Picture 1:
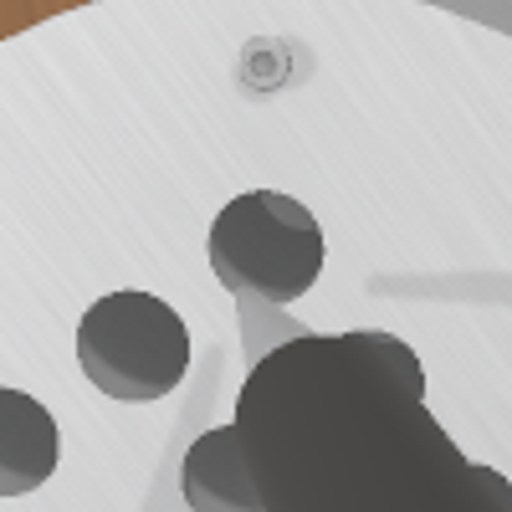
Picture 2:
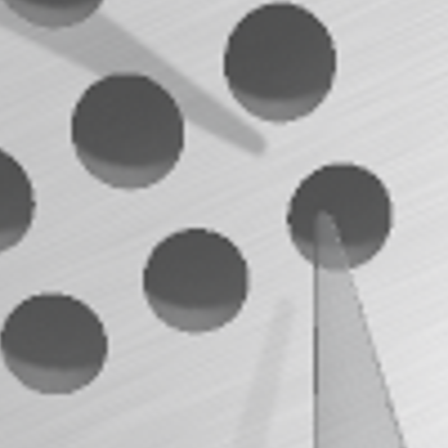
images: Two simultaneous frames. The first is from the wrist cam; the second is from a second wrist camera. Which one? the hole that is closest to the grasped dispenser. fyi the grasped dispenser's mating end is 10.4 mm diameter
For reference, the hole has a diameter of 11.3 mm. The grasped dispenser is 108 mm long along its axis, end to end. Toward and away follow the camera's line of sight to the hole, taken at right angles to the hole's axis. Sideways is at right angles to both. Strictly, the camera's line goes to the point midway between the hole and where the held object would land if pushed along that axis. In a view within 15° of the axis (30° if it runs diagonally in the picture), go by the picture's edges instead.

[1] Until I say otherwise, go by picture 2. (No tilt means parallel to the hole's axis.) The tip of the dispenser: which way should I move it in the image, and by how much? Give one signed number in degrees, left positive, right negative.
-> 9°
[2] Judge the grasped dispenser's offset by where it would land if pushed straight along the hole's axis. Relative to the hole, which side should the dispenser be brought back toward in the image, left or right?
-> Right
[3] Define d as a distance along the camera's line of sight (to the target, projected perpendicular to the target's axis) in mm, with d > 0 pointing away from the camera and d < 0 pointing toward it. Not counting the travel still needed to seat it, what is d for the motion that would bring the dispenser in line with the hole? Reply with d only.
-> 3.2
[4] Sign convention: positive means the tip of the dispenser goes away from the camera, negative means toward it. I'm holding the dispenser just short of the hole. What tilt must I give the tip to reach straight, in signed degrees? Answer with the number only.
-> 10
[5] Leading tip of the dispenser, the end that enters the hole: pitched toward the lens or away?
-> Toward the lens
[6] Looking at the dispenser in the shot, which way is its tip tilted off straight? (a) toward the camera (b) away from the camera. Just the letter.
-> a
